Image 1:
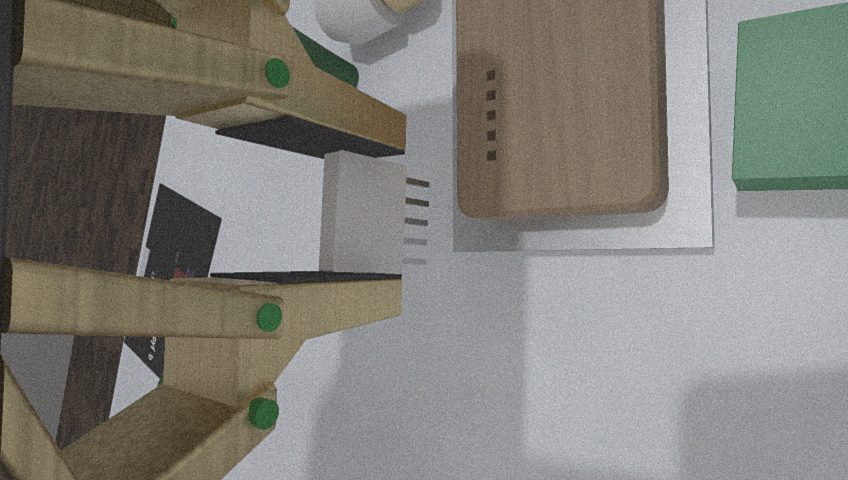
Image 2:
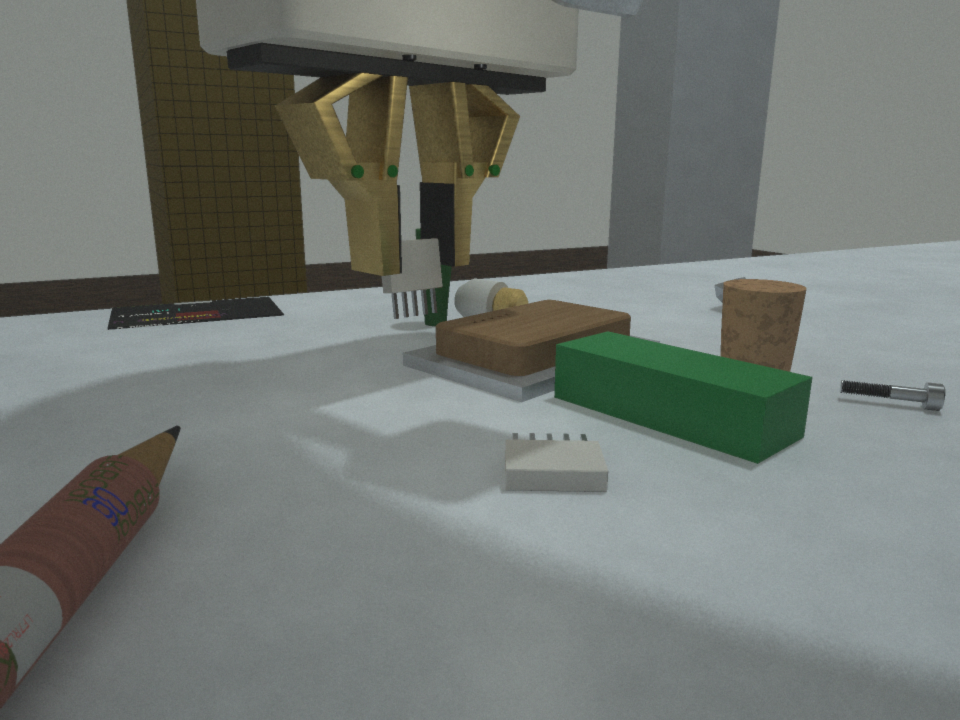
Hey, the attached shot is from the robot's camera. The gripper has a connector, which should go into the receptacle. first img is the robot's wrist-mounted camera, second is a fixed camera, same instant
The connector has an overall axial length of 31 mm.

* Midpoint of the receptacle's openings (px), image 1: (490, 115)
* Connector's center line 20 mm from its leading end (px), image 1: (367, 215)
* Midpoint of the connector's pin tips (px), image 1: (425, 223)
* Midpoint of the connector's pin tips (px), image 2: (416, 315)
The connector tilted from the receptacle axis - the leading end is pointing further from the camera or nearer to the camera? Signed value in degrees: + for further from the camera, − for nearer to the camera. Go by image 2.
-8
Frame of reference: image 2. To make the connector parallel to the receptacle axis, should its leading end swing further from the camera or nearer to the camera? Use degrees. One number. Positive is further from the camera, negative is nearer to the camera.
8
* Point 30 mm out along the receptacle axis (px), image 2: (492, 246)
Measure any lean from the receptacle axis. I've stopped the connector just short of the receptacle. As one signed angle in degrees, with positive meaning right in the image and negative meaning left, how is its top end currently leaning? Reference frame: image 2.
-5°
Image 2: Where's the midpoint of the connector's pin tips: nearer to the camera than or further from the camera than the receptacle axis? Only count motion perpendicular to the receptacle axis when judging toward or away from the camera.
Nearer
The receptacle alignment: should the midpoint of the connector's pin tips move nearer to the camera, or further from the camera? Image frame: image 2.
Further
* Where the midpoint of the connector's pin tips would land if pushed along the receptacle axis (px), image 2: (416, 320)
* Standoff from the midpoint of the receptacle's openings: 2.1 mm
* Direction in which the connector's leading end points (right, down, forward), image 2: [0.09, 0.99, 0.14]
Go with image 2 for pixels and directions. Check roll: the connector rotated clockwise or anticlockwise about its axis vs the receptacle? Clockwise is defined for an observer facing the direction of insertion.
Clockwise
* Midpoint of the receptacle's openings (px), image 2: (491, 318)
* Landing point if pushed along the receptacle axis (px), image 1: (430, 223)
